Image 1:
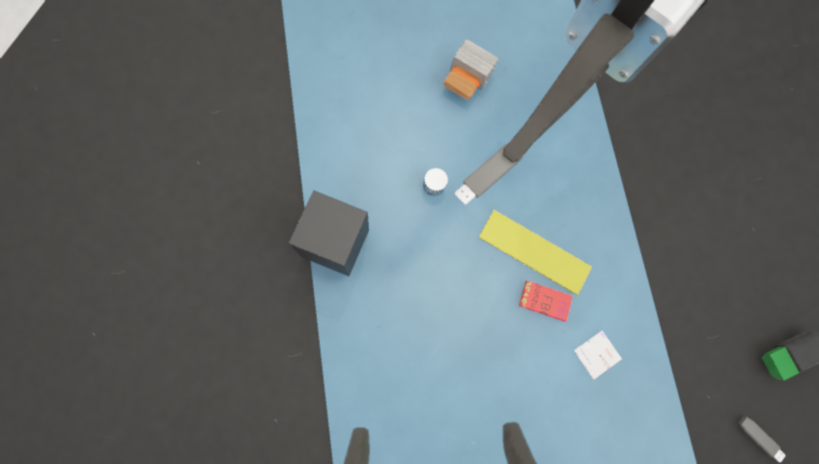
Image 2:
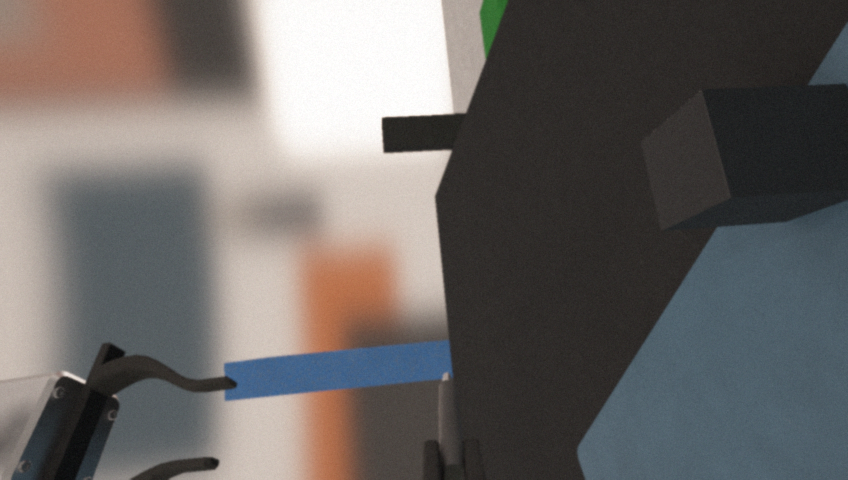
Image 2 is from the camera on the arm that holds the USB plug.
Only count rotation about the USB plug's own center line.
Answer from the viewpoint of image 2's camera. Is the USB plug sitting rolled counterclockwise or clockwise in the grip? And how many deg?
Clockwise, 4°

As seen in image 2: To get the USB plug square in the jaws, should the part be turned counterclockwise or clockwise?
Counterclockwise

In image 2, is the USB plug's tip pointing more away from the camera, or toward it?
Away
